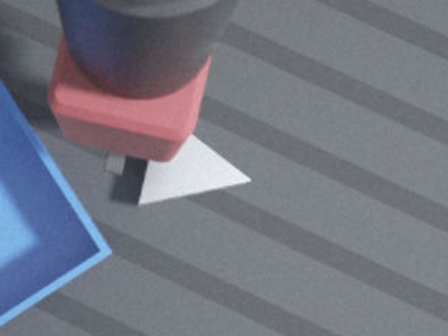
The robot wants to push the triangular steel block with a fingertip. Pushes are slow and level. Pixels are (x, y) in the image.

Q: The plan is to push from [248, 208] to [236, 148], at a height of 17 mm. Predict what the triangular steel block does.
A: It slides, and turns counterclockwise by about 40° (seen from above).
